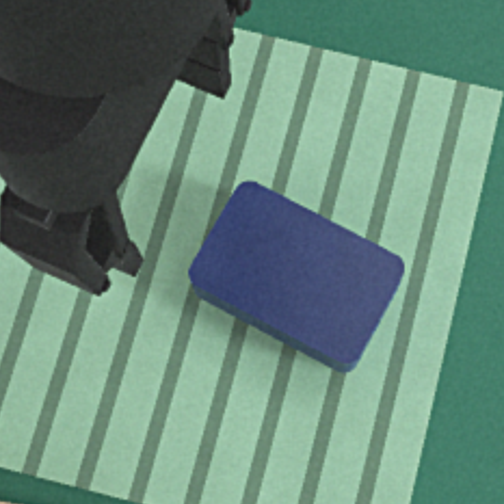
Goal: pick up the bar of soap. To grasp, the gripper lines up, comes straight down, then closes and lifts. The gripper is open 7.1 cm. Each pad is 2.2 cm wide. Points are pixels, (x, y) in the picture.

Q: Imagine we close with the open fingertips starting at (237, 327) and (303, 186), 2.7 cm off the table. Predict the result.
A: The fingers miss it, and close on air.
